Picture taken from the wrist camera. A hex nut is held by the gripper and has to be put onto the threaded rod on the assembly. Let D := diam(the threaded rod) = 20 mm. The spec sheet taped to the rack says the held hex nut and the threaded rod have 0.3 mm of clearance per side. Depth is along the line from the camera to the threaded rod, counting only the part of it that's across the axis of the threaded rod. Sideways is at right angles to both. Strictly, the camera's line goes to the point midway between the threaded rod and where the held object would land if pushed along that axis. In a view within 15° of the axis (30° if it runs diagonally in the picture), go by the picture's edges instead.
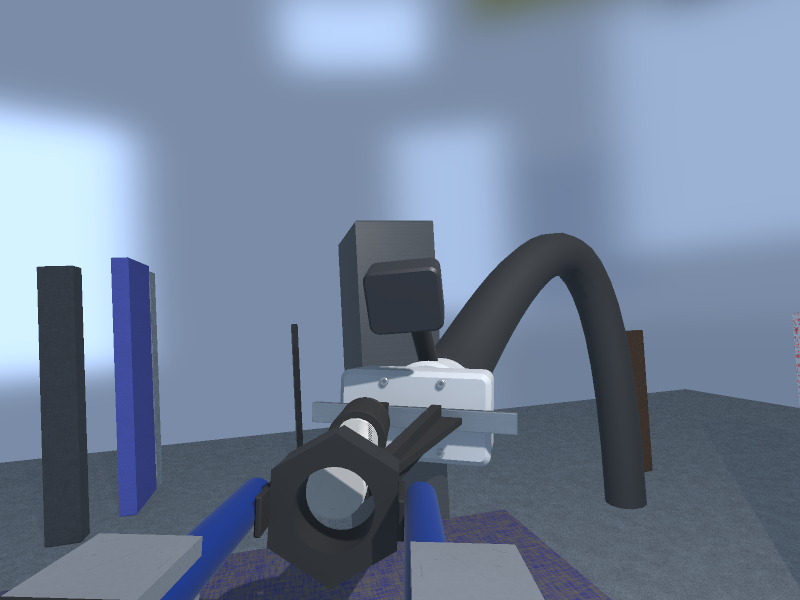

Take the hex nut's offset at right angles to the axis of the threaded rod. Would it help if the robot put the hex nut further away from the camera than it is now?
Yes
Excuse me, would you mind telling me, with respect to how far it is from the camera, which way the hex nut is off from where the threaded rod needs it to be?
Too near the camera
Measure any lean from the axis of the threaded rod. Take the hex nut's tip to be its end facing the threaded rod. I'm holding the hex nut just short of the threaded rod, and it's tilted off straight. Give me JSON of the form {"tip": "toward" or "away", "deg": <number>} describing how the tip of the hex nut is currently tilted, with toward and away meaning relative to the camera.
{"tip": "away", "deg": 3}
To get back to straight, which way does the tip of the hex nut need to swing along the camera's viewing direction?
Toward the camera
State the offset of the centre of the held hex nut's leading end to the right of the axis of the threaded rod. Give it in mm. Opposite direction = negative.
2.6
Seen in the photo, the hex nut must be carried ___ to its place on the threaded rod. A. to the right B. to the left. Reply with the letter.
B
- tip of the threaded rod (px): [333, 487]
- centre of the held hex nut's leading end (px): [342, 491]
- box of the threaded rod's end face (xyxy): [304, 457, 363, 518]
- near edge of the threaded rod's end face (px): [346, 459]
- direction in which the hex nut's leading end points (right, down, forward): [0.01, 0.13, 0.99]
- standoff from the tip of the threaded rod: 8.7 mm
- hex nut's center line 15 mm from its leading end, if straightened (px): [334, 510]
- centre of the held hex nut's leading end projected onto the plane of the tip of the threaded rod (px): [345, 482]
